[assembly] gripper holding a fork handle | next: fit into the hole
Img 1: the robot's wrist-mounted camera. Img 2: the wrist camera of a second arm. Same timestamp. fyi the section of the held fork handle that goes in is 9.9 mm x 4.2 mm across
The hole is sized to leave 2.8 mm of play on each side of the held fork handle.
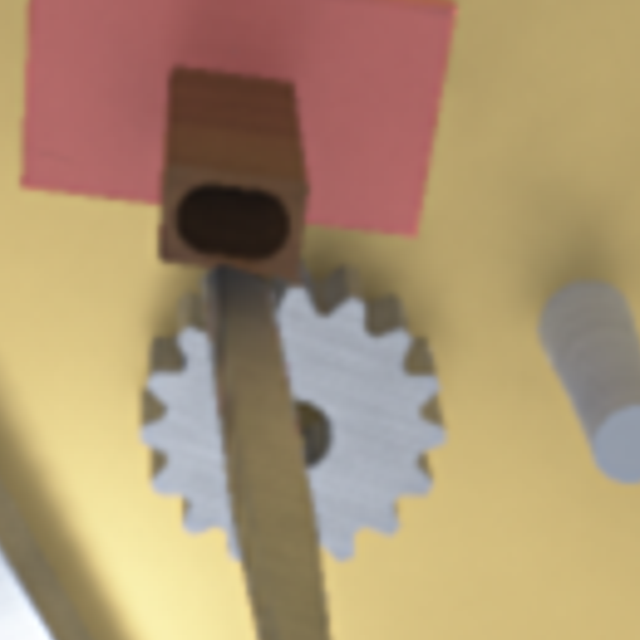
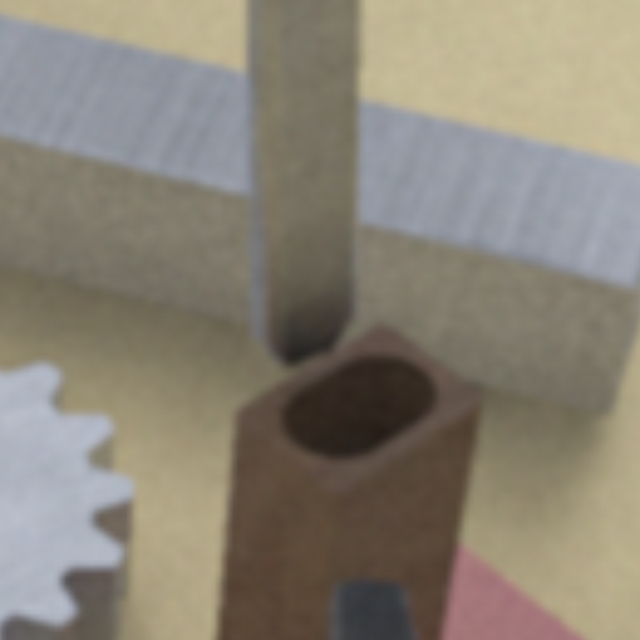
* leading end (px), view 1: (234,276)
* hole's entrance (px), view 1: (232,222)
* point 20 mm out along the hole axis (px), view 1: (235,279)
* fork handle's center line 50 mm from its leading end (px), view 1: (266,468)
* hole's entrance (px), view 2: (360,406)
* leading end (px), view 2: (305,351)
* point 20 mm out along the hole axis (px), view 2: (382,233)
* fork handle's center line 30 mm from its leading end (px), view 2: (304,80)
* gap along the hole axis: 2.6 mm
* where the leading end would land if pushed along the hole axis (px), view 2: (303,372)
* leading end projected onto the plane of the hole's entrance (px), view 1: (234,269)

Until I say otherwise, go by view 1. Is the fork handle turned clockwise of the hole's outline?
Yes.

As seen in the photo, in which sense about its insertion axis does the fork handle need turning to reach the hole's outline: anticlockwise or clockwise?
anticlockwise

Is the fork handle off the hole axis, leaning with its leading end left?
yes

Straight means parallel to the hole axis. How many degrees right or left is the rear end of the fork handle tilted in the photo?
3° right.

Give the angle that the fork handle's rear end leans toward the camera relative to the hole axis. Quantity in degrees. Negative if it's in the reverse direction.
-4

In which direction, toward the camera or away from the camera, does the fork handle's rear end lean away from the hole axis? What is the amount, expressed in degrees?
away, 4°

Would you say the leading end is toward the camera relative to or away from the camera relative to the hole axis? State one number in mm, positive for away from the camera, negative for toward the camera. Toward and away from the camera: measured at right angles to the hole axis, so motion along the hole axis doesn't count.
6.3

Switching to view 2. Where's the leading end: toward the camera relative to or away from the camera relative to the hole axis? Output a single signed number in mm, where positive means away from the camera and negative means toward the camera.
3.4
